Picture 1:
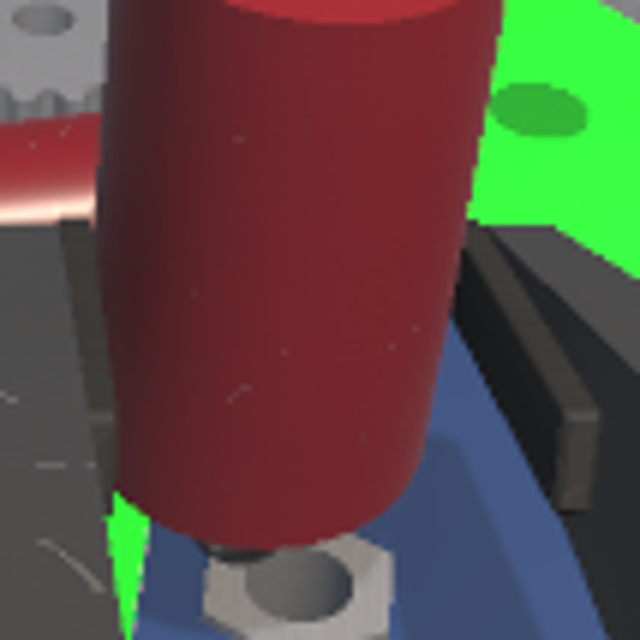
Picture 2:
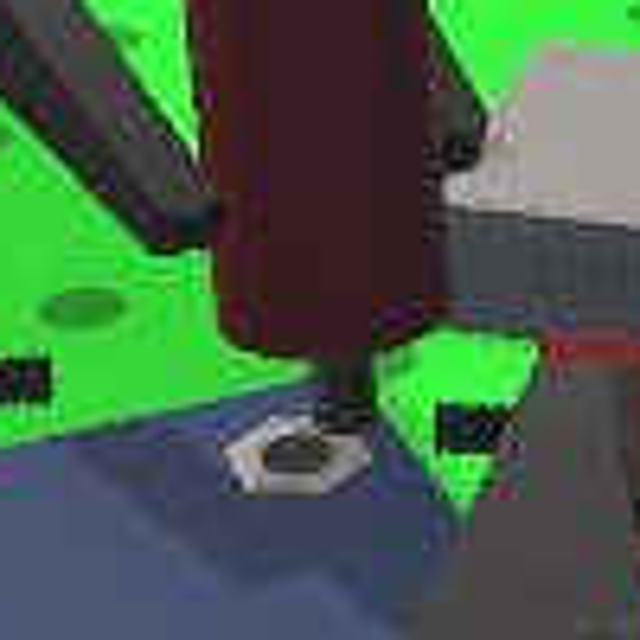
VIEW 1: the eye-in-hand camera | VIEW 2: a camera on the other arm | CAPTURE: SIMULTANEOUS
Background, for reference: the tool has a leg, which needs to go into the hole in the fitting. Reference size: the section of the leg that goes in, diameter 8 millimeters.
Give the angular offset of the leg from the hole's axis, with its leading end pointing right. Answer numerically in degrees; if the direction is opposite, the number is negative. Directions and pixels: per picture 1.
-1
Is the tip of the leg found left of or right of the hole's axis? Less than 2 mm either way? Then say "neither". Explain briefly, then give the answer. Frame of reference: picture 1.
Leading end at (236, 531), hole at (299, 583)
Gap along the axis ≈ 3.8 mm
Pushed straight in, it lands at (233, 563)
Its miss has a component of 67.9 px left
Scale that way ≈ 11.99 px/mm
Offset = 67.9 / 11.99 = 5.7 mm
Answer: Left
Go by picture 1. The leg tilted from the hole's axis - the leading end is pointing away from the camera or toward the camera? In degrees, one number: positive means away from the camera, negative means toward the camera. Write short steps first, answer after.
If it were straight, the leg would be seen about 46° from end-on
It's seen about 40° from end-on
Its back end leans 46 - 40 = 6° toward the camera, so its leading end points away from the camera
Answer: 6
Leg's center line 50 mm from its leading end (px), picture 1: (298, 63)
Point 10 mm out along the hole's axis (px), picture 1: (310, 497)
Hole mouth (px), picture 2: (298, 453)
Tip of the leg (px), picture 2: (347, 421)
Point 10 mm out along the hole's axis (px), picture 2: (294, 379)
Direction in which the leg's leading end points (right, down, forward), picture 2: [0.05, 0.93, 0.37]
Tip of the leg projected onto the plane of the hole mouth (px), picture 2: (348, 449)
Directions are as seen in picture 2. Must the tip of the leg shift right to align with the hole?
No
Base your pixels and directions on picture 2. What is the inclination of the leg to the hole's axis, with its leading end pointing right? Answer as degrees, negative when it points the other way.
3
